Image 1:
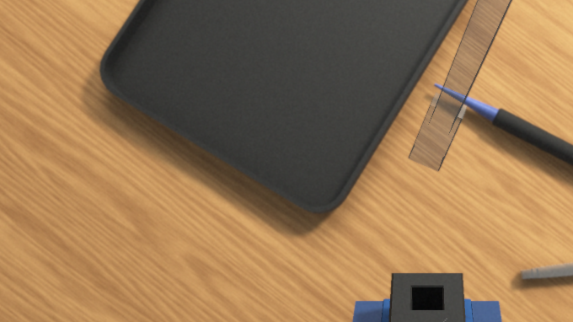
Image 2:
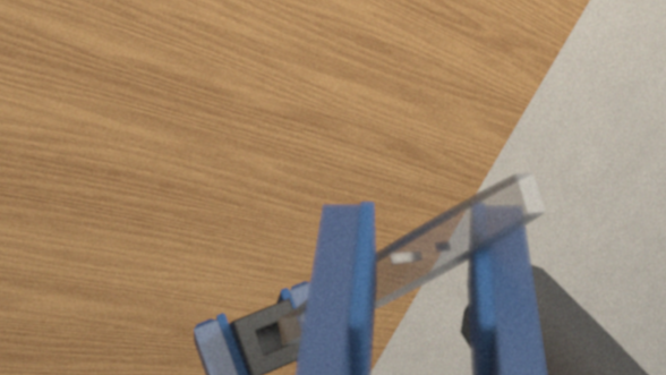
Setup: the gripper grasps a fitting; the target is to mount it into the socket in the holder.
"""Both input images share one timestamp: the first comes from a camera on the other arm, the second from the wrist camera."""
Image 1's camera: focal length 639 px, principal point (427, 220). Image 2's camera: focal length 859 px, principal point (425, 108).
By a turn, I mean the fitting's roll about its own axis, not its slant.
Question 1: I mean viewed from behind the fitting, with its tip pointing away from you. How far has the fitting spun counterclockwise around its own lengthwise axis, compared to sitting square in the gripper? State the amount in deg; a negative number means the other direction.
+18
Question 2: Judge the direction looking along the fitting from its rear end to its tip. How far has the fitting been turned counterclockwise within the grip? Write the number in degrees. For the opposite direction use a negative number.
+18
